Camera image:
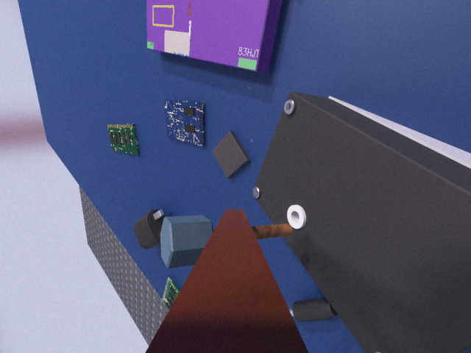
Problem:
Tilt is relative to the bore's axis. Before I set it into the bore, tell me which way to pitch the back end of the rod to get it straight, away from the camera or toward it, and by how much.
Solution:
Away from the camera by 2°

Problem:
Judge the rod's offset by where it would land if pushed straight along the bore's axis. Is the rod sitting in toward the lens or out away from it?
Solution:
in

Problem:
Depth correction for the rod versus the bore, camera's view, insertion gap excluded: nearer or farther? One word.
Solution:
farther

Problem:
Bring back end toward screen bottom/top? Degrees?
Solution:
Toward screen bottom, 3°

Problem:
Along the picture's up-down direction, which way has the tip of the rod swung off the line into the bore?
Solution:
Downward

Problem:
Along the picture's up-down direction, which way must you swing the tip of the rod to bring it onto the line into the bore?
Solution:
Upward

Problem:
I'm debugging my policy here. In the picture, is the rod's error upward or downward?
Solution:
Downward

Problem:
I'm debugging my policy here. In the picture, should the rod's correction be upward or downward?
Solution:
Upward

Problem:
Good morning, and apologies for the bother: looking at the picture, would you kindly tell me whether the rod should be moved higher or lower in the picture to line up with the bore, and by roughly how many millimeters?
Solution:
Higher, by 4.5 mm
